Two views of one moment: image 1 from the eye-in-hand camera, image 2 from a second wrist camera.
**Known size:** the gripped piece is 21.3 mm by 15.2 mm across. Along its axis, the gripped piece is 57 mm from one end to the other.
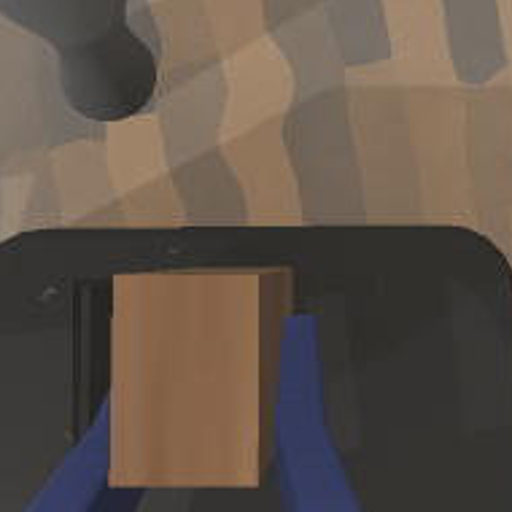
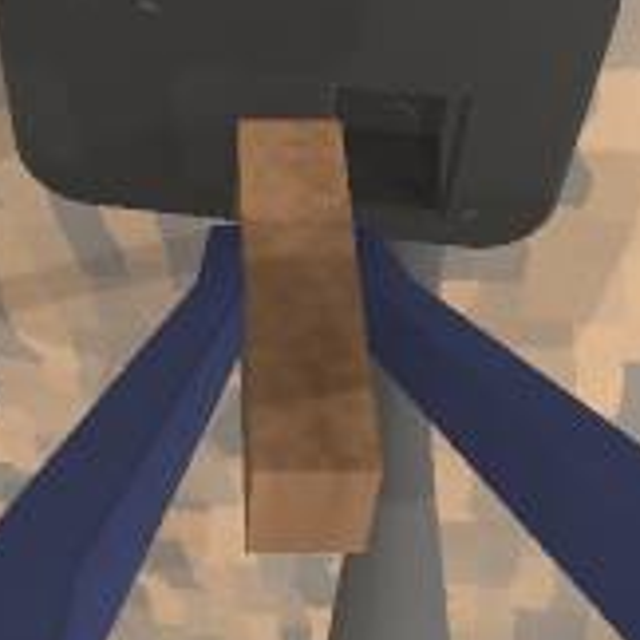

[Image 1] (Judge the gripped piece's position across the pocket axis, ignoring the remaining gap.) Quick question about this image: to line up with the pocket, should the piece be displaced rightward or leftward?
It should be displaced leftward.
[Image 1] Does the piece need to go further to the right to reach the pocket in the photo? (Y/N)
N
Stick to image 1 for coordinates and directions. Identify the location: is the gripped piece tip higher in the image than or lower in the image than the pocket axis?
higher
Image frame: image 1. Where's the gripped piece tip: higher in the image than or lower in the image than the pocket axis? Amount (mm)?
higher, 4.1 mm
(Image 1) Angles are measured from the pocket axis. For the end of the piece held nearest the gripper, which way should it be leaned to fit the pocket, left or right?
right
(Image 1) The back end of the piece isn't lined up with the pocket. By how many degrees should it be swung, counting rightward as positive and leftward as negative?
+9.0°
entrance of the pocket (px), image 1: (141, 365)
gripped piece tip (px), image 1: (243, 337)
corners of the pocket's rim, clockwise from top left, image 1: (80, 285), (201, 283), (201, 445), (78, 449)
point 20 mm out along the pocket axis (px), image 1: (135, 380)
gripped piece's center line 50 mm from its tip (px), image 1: (195, 372)
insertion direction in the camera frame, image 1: [-0.12, 0.10, 0.99]
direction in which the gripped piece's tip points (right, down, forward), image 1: [0.03, 0.11, 0.99]
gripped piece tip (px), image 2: (285, 168)
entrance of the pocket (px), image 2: (389, 155)
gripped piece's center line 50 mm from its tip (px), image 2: (306, 461)
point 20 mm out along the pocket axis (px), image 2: (383, 257)
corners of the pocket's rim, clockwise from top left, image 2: (335, 91), (463, 104), (439, 215), (323, 202)
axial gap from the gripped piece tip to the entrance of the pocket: 1.4 mm
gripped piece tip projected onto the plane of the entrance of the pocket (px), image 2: (286, 162)
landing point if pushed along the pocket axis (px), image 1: (243, 337)
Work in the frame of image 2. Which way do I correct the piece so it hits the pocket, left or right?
right
